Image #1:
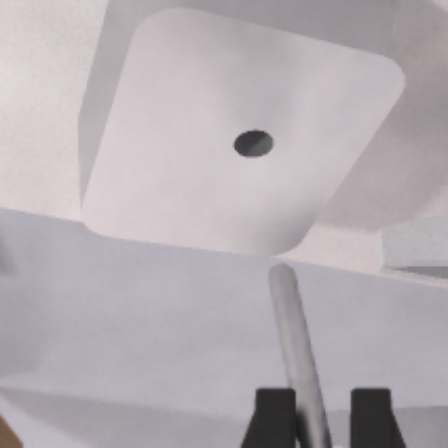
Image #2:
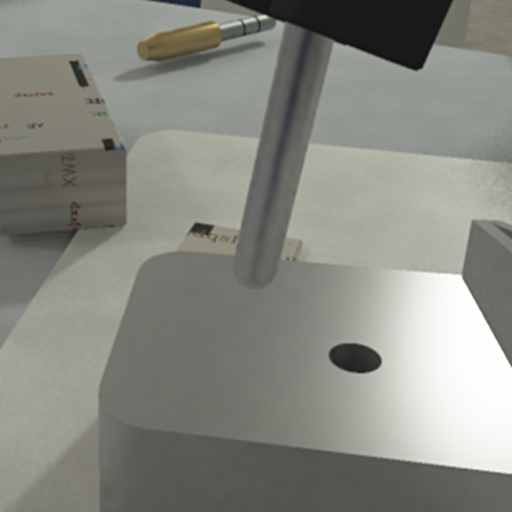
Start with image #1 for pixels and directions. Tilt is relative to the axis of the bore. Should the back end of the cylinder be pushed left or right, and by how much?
Left, 3°
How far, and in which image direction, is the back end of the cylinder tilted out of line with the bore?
3° to the right
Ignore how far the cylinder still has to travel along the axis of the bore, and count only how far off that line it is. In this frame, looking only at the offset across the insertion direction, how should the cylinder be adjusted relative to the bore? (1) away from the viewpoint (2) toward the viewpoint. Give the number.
2
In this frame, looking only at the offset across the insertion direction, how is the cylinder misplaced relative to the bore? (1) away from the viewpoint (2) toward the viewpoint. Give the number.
1
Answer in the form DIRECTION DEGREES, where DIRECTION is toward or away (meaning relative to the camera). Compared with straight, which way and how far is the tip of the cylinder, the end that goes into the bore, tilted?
away 7
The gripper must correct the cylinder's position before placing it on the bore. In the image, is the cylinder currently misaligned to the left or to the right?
To the right
